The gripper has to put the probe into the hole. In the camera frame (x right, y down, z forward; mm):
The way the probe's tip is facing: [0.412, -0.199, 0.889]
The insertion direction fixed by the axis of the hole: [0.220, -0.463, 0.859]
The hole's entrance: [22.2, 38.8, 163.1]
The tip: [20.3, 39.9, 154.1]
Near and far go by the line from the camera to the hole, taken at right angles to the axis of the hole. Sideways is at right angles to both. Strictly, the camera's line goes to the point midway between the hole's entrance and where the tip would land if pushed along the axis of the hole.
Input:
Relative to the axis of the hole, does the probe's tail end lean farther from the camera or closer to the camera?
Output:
closer

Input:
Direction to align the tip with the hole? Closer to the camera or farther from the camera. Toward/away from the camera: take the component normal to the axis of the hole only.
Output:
farther

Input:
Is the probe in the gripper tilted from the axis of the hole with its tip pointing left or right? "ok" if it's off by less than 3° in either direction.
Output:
right
